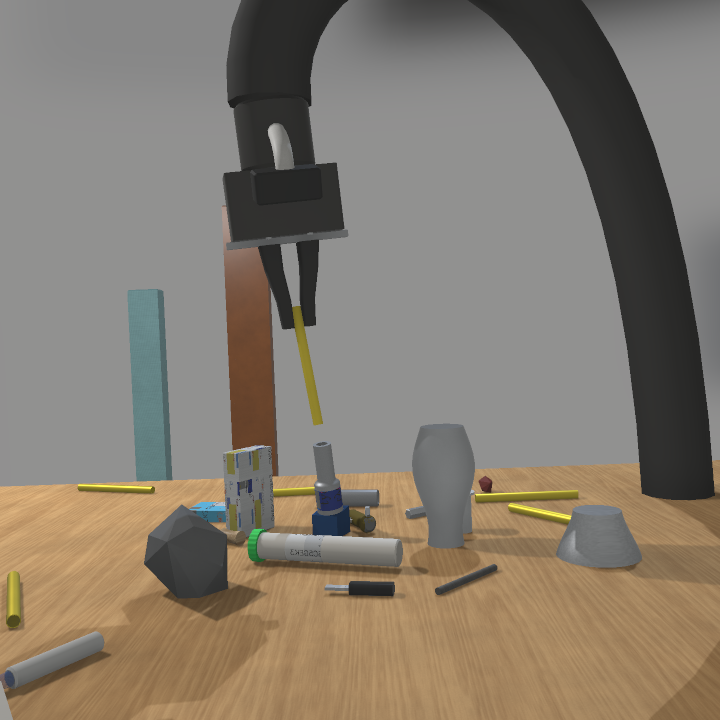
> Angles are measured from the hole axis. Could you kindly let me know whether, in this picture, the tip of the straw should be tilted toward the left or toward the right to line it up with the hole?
The tip should be tilted toward the left.
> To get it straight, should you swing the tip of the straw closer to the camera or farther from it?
farther
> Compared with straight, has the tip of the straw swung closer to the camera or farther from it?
closer
